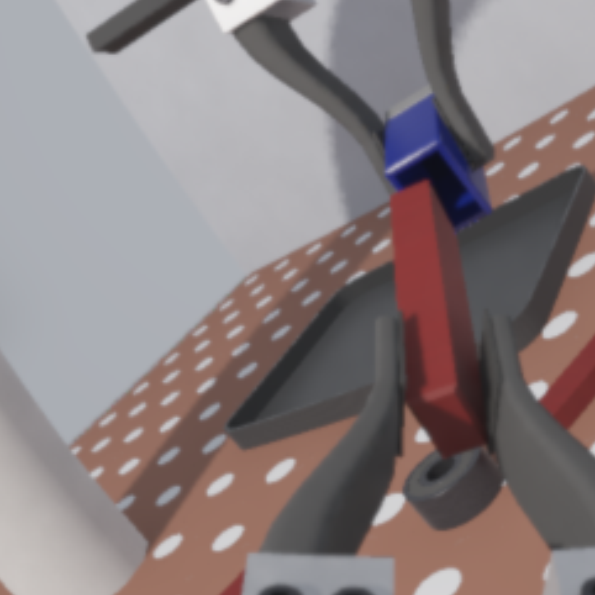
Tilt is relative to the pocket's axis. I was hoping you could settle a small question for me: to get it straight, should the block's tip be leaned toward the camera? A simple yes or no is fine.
No
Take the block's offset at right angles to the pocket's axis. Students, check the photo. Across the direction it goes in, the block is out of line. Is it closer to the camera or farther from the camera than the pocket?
Farther
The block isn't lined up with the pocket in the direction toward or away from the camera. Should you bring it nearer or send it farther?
Nearer
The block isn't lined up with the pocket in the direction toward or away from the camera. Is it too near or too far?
Too far
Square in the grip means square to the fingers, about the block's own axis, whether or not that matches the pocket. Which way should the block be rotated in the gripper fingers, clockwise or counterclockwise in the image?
Clockwise
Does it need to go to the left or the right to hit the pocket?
right
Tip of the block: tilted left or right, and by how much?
Left by 2°
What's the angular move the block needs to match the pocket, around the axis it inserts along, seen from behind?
10 degrees counterclockwise
